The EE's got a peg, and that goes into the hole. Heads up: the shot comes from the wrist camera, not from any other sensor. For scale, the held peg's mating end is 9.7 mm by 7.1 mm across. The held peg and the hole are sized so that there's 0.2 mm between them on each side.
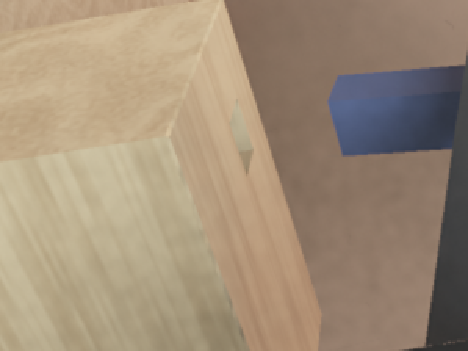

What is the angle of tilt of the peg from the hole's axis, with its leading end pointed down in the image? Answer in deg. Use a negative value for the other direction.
-4
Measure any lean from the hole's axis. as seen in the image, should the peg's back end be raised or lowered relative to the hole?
it should be raised.
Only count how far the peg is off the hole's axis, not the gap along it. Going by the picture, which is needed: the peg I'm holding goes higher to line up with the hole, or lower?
lower
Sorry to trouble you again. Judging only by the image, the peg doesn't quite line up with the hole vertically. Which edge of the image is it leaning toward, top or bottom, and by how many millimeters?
Top, 1 mm
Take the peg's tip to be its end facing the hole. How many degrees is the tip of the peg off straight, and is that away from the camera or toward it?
8°, away from the camera
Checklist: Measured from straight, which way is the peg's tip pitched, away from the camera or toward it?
The tip is pitched 8° away from the camera.
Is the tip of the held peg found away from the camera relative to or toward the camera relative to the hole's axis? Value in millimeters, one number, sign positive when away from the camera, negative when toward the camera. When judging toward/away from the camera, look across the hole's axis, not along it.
-7
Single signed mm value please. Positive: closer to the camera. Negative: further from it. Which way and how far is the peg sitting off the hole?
7
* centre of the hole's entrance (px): (241, 137)
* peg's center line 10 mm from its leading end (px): (405, 110)
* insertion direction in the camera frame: [-0.99, 0.15, 0.07]
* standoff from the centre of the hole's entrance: 17 mm
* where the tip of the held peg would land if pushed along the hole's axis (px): (229, 133)
